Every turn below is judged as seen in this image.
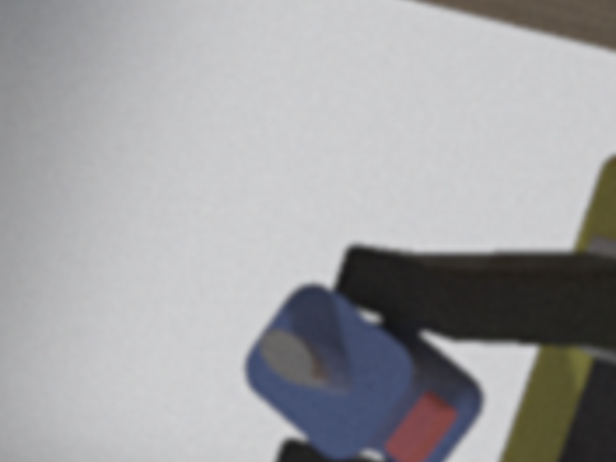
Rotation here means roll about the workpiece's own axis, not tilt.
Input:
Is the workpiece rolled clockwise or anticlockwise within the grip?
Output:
Clockwise

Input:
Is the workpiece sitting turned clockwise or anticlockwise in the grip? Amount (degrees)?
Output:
19° clockwise
